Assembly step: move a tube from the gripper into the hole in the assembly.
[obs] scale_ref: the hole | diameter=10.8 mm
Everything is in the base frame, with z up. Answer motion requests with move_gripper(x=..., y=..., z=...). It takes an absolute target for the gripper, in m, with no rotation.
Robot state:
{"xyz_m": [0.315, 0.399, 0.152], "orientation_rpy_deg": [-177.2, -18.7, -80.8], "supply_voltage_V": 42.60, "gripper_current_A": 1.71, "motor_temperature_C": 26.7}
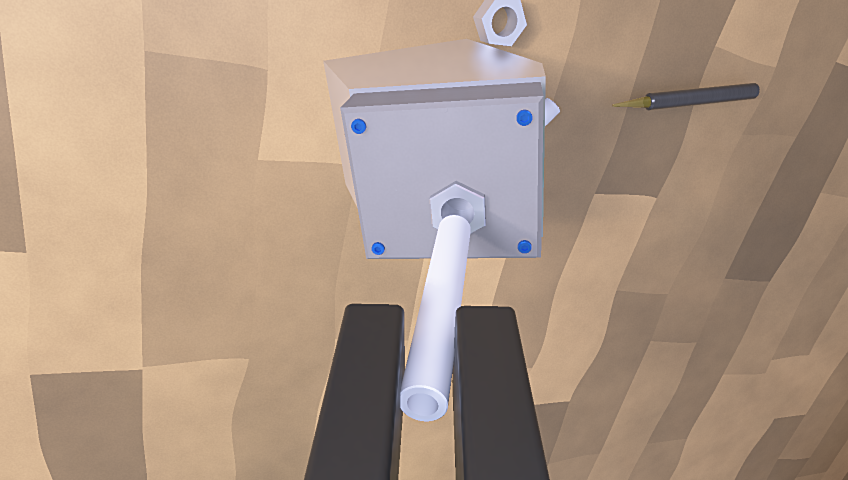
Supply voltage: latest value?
42.60 V

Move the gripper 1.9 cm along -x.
move_gripper(x=0.296, y=0.399, z=0.152)
